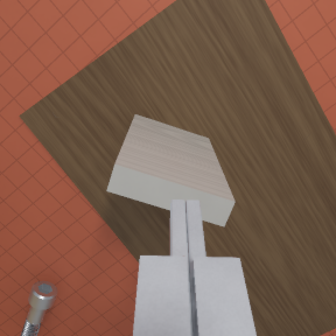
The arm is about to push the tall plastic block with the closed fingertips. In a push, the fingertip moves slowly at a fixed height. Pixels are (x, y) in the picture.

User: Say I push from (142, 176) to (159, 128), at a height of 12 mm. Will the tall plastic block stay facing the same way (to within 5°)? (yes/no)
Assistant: no
